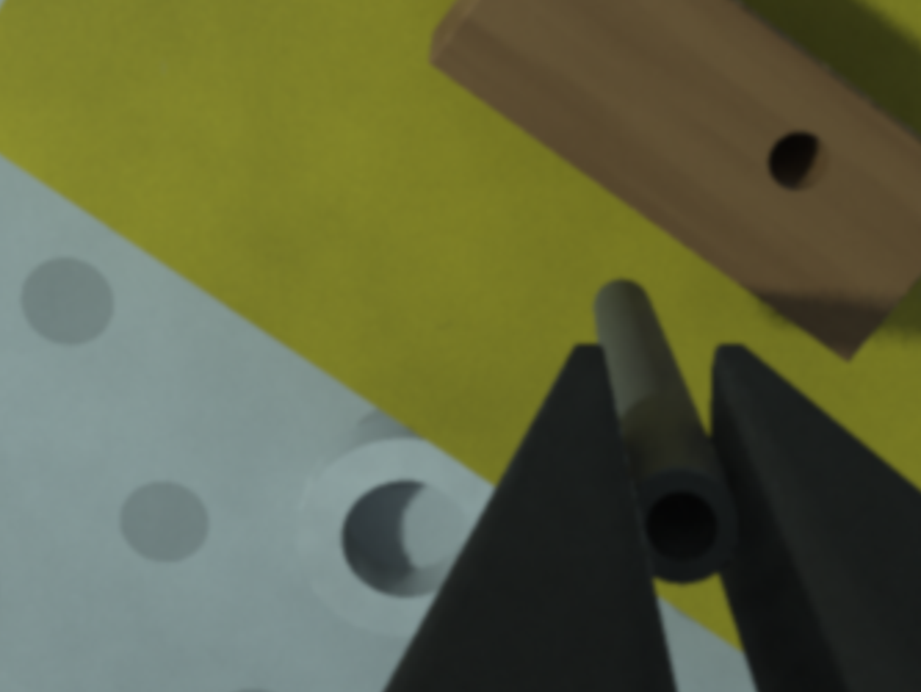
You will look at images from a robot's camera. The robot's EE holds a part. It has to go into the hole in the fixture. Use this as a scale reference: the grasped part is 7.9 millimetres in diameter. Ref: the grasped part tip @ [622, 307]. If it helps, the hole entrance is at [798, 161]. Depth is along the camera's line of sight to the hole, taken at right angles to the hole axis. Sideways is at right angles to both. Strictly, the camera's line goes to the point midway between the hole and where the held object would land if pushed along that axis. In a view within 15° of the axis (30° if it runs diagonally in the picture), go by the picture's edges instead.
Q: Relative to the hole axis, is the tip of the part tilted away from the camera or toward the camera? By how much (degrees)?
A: 13 degrees away
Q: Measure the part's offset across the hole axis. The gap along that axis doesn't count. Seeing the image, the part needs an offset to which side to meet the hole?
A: The right
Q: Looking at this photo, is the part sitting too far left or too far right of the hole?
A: It's sitting too far left.
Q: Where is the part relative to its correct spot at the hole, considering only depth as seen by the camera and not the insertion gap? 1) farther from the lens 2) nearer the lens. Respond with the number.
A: 1
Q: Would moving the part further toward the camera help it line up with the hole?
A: Yes
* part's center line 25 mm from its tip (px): [629, 334]
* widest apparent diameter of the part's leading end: 58 px
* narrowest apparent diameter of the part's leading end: 57 px
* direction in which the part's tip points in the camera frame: [0.06, -0.04, 1.00]
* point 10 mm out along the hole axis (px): [814, 180]
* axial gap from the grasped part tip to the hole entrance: 1.0 mm
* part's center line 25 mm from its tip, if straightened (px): [641, 377]
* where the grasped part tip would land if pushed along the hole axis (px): [621, 304]
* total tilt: 13 degrees
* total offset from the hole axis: 31.0 mm
